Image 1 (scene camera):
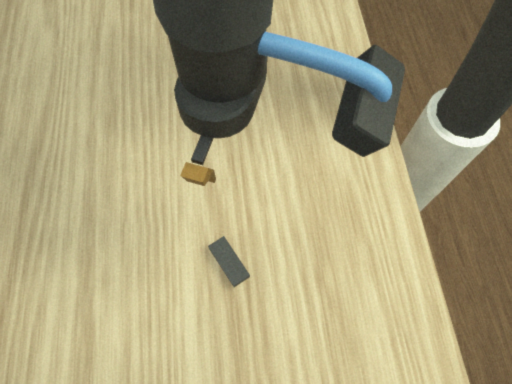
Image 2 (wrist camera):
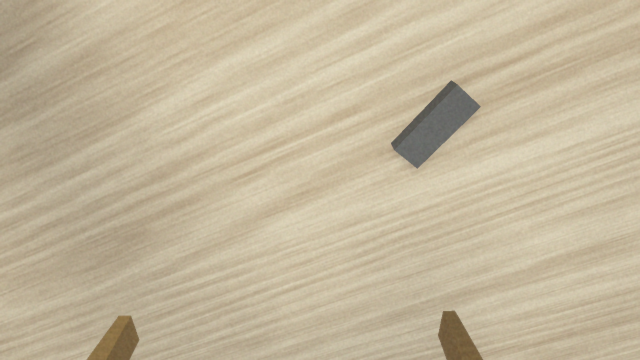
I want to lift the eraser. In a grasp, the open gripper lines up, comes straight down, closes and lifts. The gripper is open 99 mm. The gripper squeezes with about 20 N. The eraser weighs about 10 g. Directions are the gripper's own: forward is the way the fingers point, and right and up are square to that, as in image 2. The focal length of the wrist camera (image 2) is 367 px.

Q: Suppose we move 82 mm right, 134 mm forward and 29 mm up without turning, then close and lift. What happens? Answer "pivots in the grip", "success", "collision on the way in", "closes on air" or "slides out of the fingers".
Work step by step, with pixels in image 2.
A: Open fingertips: (354, 112) and (515, 111)
Their height above the table: 7 mm
Way in: clear.
The fingers overlap it by 5 mm from their tips.
Width at the pads: 31 mm
Once gripped, the pads press on it head-on.
Weight: about 10 g
Center of mass: (433, 125), 12 mm horizontally from the middle of where it's gripped
The pads can hold that.
Answer: success

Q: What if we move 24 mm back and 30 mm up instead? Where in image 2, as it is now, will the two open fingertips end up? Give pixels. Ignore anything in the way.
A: (56, 323) and (491, 316)

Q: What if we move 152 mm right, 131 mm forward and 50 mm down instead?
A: (449, 221) and (588, 220)

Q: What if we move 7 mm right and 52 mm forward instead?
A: (201, 232) and (420, 229)

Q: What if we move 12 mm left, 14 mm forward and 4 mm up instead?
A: (117, 286) and (397, 282)
